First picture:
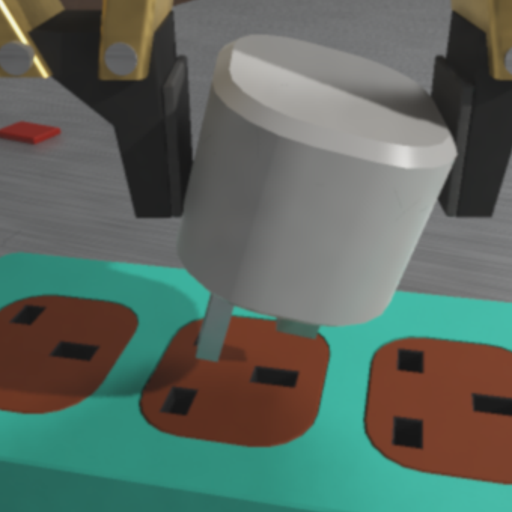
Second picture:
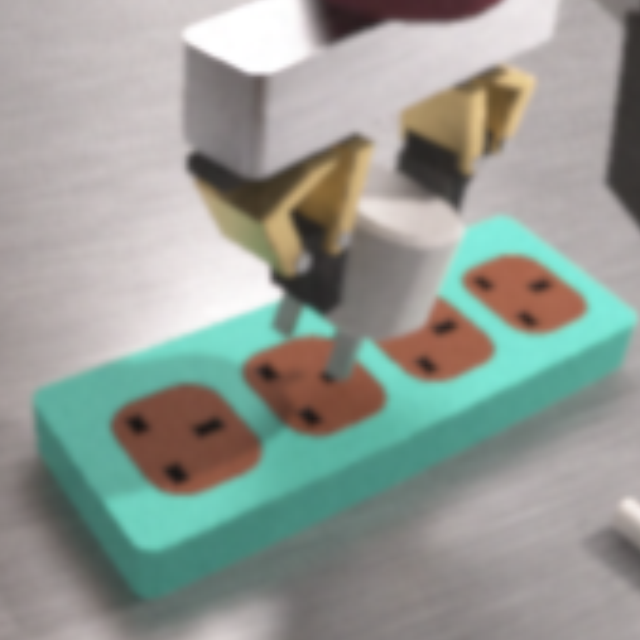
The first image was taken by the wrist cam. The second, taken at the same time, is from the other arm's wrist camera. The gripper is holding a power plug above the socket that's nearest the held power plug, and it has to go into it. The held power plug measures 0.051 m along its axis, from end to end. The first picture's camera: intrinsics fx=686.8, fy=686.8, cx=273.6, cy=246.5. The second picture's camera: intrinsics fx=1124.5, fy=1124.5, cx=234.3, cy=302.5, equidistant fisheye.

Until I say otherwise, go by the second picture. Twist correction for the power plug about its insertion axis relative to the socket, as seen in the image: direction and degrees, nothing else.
clockwise 12°

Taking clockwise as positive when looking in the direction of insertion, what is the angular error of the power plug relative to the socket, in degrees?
-12°

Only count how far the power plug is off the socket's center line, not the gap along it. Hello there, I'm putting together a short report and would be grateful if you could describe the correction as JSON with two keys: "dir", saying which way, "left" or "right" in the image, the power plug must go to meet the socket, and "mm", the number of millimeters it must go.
{"dir": "left", "mm": 2.9}

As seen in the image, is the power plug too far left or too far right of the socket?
Too far right

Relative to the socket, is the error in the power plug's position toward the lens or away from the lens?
Away from the lens

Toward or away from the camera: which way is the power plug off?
Away from the camera

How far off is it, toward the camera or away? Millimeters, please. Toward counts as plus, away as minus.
-3.0 mm

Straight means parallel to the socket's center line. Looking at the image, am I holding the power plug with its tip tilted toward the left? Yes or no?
Yes

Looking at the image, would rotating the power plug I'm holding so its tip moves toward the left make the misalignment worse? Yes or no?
Yes

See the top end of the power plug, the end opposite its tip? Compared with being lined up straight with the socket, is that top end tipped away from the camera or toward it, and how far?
Away from the camera, 9 degrees.

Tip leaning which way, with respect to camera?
Toward the camera.
